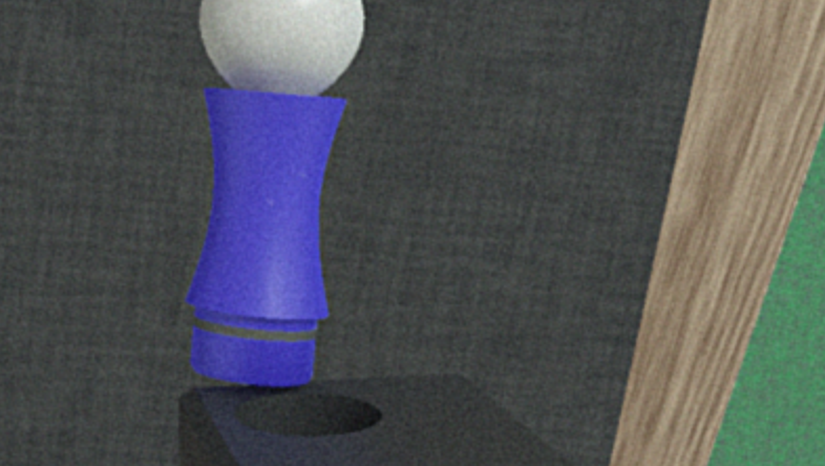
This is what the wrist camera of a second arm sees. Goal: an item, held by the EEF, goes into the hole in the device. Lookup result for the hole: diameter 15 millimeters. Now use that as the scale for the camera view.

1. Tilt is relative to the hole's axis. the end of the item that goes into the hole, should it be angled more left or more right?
right
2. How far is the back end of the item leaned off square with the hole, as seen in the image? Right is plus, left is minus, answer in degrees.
6.1°
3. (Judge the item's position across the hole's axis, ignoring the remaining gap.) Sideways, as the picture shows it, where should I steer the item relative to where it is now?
Further right
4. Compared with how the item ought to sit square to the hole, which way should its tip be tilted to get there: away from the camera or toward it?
Away from the camera
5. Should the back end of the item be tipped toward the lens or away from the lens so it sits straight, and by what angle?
Toward the lens, 5.8°
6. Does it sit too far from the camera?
Yes.
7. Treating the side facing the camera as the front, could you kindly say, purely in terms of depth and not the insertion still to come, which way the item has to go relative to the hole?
Toward the front
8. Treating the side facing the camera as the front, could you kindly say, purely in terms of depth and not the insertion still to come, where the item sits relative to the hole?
Behind it
